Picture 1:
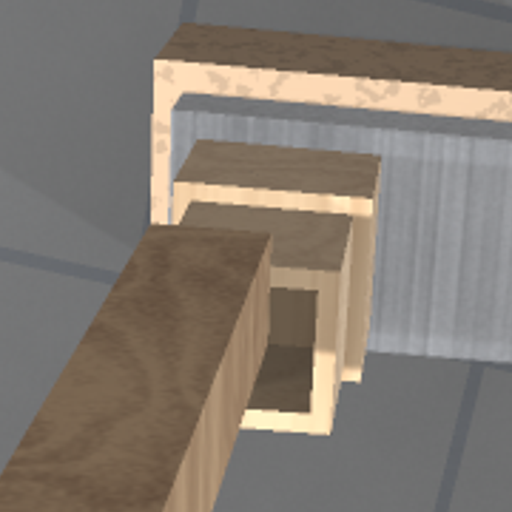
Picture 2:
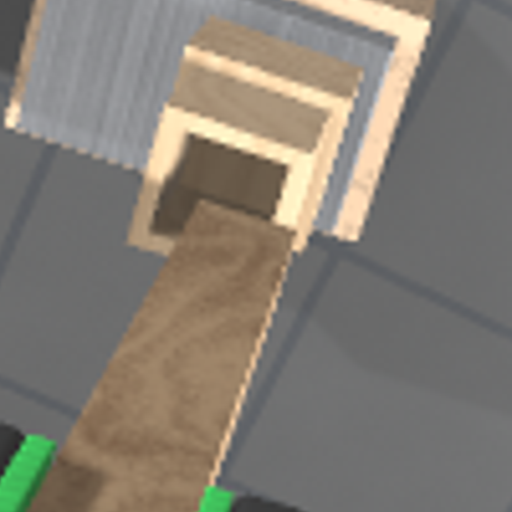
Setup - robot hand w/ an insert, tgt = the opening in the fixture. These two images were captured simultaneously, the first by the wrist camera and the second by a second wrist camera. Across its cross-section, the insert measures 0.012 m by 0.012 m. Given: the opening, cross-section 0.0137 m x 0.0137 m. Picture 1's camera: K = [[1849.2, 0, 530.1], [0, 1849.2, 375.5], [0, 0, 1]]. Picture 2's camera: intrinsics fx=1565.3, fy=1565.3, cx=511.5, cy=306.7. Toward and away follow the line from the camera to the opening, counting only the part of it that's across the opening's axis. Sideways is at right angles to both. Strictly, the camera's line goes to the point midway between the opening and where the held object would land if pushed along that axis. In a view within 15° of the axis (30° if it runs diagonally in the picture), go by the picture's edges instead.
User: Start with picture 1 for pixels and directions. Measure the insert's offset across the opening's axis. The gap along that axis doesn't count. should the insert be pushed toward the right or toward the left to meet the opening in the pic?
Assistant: toward the right
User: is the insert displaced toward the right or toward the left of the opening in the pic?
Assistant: toward the left
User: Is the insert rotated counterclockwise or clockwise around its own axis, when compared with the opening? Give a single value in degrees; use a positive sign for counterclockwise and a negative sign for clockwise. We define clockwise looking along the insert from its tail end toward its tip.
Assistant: 1
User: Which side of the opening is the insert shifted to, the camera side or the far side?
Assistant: The camera side, 5.1 mm.
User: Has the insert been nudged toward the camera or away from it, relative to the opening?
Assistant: Toward it
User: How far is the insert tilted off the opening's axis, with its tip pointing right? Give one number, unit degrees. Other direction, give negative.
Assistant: 1
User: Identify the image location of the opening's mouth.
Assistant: [247, 347]
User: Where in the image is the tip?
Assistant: [210, 284]
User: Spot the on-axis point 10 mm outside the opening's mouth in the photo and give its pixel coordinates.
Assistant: [235, 384]
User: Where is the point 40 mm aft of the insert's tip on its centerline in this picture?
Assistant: [136, 447]
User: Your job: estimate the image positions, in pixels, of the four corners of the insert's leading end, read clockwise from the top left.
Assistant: [150, 223], [271, 232], [267, 344], [149, 335]
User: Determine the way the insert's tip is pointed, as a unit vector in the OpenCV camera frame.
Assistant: [-0.01, -0.38, 0.93]
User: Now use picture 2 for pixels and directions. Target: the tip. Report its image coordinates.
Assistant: [236, 259]
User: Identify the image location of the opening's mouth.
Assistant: [218, 199]
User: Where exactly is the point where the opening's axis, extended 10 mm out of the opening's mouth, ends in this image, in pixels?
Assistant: [203, 227]
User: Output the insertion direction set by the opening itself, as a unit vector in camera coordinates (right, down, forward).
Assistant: [0.00, -0.38, 0.93]
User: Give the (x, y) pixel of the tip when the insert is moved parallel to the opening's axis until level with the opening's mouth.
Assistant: [236, 259]
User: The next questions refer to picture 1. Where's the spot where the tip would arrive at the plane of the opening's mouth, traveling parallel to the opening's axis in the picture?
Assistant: [210, 283]
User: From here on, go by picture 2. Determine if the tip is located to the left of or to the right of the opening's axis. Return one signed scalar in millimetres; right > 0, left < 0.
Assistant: 5.0
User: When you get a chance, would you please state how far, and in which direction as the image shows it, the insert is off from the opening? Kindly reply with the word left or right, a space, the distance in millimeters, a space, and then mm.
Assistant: right 5.0 mm
